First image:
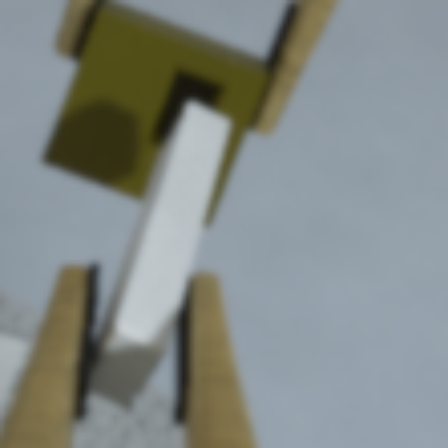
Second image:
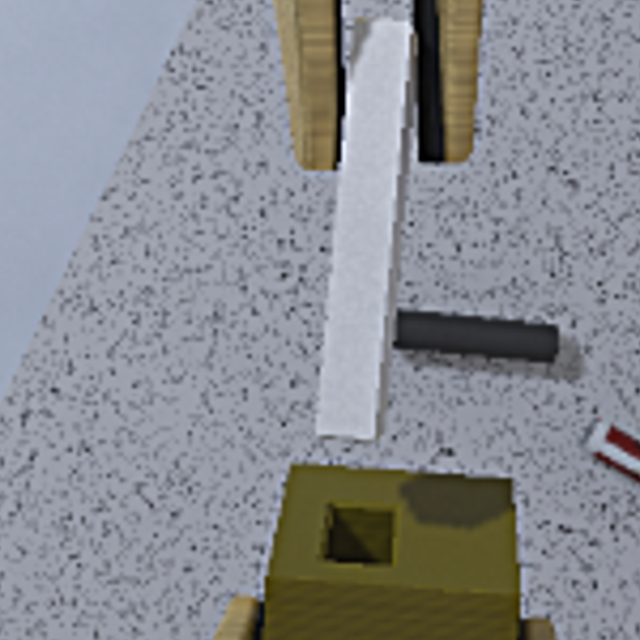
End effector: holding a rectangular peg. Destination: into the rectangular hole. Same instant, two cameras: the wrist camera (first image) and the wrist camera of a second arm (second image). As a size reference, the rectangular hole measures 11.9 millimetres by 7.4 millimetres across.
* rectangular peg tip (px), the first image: [194, 137]
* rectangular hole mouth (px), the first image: [184, 115]
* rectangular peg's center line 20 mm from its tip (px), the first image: [167, 226]
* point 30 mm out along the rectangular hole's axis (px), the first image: [180, 161]
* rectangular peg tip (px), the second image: [350, 437]
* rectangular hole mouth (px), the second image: [361, 531]
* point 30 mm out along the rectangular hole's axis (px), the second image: [376, 286]
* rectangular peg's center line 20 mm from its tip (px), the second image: [367, 257]
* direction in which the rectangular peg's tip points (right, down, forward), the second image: [-0.09, 0.99, -0.08]
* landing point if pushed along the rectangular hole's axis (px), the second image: [345, 529]
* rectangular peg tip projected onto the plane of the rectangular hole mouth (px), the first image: [195, 121]
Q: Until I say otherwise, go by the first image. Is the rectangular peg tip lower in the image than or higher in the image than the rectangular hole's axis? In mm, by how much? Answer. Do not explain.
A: 1 mm lower
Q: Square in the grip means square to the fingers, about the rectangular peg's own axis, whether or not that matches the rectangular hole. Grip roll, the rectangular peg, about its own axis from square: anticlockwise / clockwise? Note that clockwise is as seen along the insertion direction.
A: clockwise
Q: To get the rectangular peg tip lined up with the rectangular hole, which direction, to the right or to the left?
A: left
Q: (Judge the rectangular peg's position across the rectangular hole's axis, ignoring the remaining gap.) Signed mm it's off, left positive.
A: -2 mm
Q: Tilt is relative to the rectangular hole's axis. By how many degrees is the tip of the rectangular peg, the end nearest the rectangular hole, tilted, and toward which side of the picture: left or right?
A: 10° to the right
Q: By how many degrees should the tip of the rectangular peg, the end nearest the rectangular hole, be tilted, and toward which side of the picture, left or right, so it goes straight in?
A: 10° to the left
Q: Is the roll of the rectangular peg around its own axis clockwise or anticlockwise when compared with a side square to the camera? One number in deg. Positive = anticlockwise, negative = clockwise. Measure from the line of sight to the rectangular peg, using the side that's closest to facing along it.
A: -10
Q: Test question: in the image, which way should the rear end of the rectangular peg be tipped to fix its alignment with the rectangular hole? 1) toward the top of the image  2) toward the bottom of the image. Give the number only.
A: 1
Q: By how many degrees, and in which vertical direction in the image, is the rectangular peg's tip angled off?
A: 22° up
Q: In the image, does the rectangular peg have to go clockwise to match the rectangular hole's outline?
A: No.
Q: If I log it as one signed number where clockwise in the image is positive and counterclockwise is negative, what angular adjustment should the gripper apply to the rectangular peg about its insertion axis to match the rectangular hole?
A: -6°
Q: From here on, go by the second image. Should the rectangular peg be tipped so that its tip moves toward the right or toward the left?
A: Its tip should move toward the right.
